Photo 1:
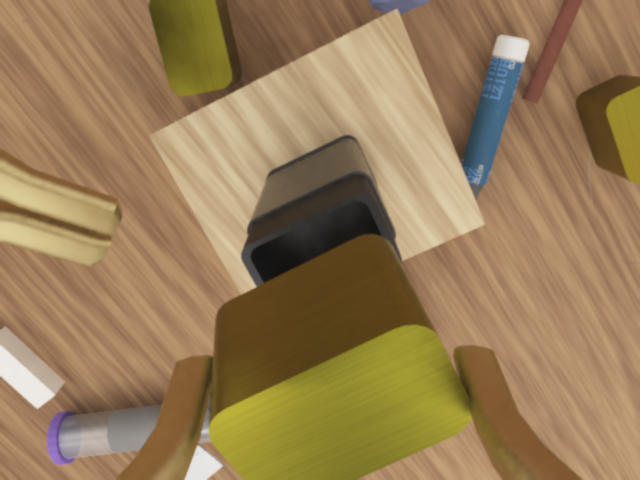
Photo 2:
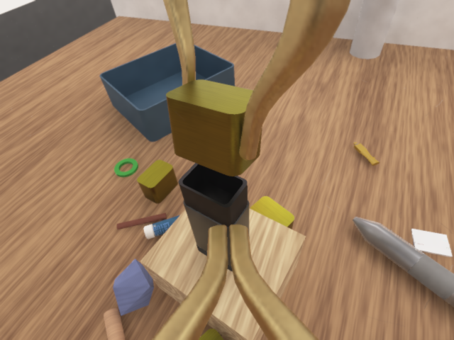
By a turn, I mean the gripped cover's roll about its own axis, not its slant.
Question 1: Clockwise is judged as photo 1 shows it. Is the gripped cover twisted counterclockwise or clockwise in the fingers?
counterclockwise
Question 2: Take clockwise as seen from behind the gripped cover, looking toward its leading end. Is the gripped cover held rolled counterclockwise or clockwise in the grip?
counterclockwise
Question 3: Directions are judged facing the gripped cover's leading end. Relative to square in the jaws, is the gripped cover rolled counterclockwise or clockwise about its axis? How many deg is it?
clockwise, 23.7°
